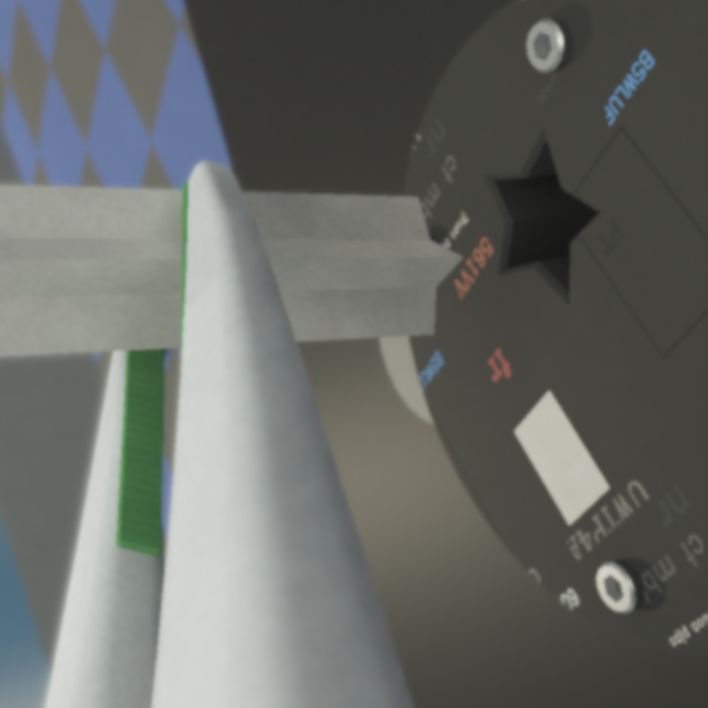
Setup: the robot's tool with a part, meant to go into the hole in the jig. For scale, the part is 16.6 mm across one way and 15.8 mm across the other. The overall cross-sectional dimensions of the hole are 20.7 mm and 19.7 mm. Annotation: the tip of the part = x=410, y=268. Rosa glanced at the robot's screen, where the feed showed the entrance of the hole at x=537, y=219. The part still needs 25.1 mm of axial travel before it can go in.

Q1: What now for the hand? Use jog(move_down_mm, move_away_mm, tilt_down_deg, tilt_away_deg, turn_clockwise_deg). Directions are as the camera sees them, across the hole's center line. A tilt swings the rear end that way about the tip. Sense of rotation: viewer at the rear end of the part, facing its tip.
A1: jog(-3.4, 6.5, 7, 11, 6)
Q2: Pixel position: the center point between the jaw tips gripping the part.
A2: x=173, y=242
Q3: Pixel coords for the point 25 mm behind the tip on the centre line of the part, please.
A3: x=241, y=270
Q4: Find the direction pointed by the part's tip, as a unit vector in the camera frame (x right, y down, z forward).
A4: [0.86, -0.01, 0.52]
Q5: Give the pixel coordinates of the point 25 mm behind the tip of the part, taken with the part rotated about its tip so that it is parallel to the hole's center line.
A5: x=224, y=302
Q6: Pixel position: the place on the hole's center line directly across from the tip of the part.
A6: x=377, y=246
